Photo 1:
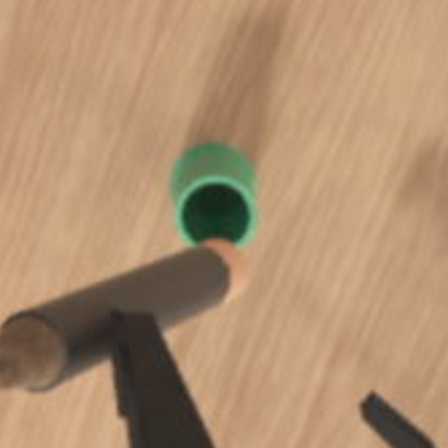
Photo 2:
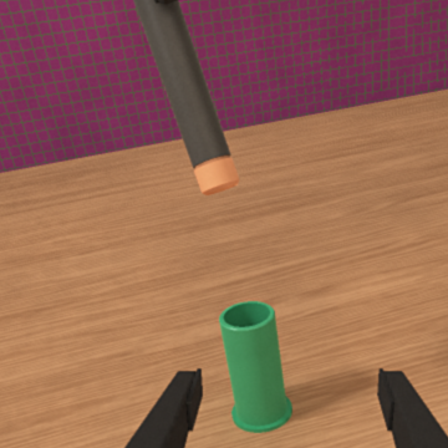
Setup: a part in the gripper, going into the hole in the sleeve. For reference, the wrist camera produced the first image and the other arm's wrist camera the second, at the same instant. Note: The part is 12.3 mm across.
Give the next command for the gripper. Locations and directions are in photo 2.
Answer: Tilt the part's back end 10.4° right and 22.9° towards the camera, pivoting on its leading end. Shift the part 0.15 cm right. Then guide it straight in.
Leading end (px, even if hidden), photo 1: (220, 269)
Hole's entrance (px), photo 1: (215, 216)
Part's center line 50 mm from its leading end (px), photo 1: (91, 326)
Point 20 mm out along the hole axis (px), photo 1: (217, 234)
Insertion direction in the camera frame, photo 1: [0.13, -0.27, 0.95]
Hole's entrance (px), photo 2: (246, 314)
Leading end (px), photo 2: (221, 189)
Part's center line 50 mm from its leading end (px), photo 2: (162, 20)
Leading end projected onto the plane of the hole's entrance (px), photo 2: (242, 316)
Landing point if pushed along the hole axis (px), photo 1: (215, 223)

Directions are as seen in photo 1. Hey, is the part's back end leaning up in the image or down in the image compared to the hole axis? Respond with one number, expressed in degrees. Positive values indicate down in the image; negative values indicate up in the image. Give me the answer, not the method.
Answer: -1.6

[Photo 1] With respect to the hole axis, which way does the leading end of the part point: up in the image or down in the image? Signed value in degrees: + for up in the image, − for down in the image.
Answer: -1.6
